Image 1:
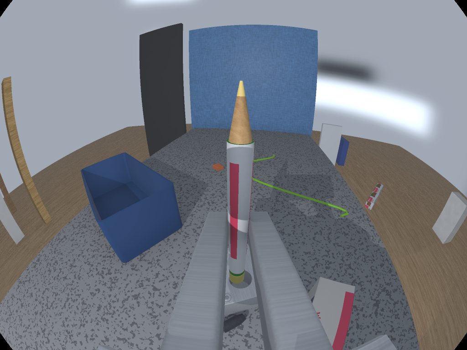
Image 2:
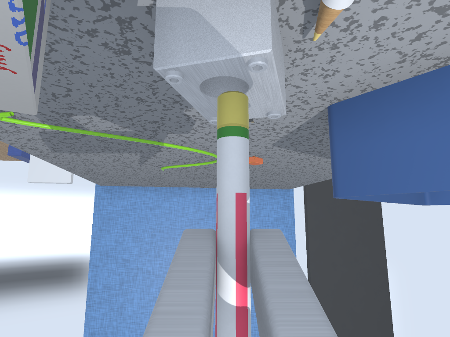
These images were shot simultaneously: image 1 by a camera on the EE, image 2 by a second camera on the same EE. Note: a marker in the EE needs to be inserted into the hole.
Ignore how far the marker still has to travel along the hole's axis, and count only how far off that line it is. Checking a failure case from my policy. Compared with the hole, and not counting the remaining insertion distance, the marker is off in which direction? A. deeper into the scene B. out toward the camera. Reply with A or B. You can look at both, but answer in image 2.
B
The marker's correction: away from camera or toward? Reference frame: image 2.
Away from the camera.
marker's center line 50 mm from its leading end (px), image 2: (233, 225)
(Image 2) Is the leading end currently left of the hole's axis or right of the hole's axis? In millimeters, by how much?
right, 3.4 mm
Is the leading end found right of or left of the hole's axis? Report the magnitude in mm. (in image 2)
right, 3.4 mm
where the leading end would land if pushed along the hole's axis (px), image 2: (232, 86)
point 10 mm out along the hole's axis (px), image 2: (224, 111)
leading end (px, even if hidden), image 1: (236, 278)
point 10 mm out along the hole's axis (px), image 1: (240, 273)
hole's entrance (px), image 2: (224, 88)
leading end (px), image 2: (232, 96)
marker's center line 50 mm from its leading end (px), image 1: (237, 241)
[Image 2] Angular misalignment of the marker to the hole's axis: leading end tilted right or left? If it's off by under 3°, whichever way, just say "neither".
neither
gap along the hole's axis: 4.2 mm
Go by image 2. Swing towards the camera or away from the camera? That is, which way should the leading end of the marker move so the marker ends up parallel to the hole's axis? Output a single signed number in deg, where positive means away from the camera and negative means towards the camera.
0
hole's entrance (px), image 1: (240, 278)
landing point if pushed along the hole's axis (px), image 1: (236, 280)
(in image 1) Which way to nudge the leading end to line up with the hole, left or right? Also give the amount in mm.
right, 3.3 mm
